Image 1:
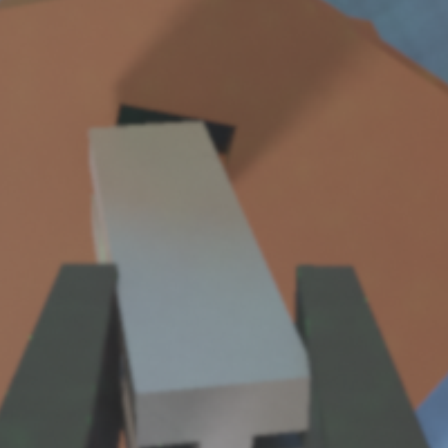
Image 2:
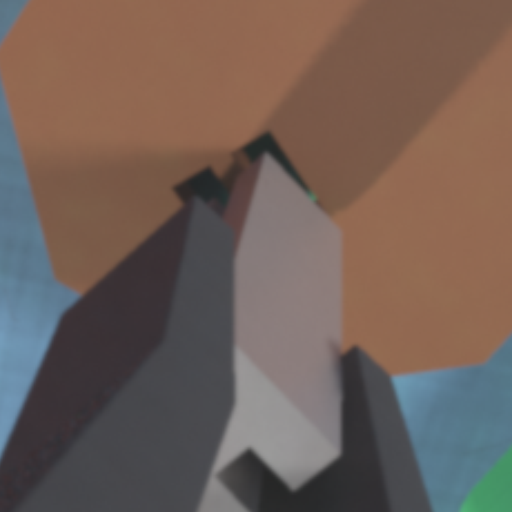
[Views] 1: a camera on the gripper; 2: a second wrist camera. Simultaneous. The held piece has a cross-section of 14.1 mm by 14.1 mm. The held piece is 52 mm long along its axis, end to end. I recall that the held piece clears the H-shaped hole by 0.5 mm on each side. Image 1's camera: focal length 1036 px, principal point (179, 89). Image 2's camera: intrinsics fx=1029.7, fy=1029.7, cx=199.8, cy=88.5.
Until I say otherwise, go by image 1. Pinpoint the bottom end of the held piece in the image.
(146, 176)

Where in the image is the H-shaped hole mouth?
(166, 168)

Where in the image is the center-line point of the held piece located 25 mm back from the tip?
(175, 279)

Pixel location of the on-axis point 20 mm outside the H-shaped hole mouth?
(159, 241)

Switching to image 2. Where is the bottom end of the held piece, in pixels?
(263, 226)

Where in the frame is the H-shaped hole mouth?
(251, 203)

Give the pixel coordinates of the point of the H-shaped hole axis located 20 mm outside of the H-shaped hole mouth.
(254, 281)

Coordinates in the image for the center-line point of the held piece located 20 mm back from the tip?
(250, 286)

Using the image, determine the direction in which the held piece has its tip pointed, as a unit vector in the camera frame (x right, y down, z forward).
[0.14, -0.20, 0.97]

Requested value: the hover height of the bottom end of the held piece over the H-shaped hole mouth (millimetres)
3

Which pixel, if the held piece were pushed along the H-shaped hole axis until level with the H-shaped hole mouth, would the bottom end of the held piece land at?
(263, 216)

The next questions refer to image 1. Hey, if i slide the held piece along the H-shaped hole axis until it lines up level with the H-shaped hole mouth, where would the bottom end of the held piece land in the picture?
(148, 167)

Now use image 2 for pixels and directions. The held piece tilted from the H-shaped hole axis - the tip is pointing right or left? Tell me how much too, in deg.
6° right

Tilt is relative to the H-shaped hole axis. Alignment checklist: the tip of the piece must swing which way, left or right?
left

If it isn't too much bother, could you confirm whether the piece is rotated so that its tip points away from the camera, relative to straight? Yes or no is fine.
Yes

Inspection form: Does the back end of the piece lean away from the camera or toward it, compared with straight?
The back end leans 8° toward the camera.

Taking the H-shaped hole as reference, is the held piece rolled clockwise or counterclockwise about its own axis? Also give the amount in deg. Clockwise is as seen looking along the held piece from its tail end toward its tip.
12° counterclockwise

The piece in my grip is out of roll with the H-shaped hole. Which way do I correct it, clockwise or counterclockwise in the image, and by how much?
Clockwise, by 12°.

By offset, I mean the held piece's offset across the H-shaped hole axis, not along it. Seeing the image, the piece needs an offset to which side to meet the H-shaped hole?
The left

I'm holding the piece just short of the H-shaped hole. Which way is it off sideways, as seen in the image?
Right.

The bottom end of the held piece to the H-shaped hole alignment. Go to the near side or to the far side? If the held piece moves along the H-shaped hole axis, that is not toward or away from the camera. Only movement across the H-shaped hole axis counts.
near side

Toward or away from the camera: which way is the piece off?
Away from the camera

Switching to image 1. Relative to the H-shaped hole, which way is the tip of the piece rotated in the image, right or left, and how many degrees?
Left, 10 degrees
